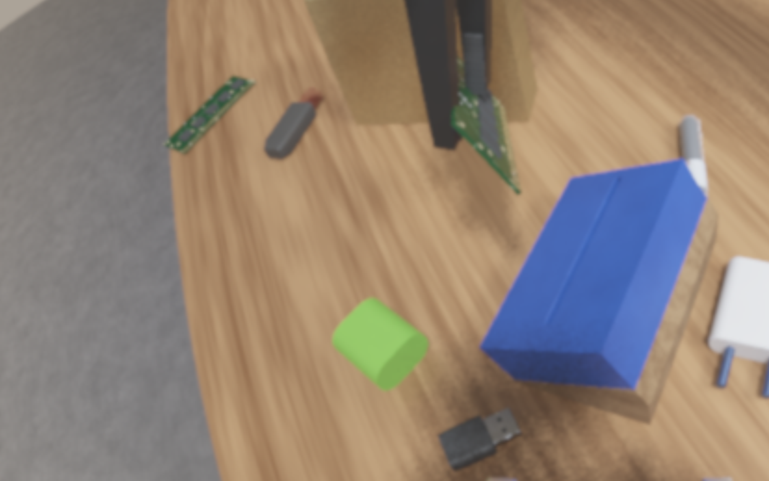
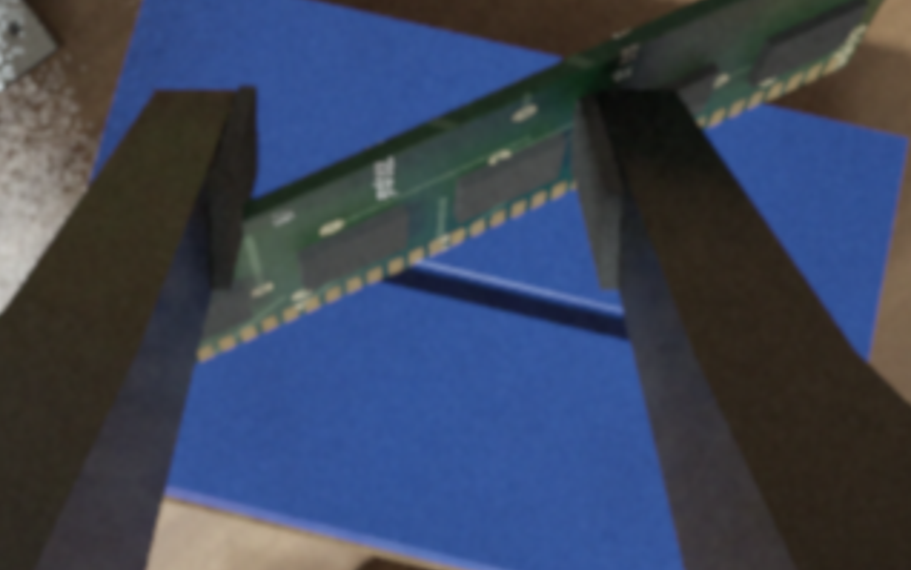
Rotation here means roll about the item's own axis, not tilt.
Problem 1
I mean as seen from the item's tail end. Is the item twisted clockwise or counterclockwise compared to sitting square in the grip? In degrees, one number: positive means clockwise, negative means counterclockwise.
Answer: -26
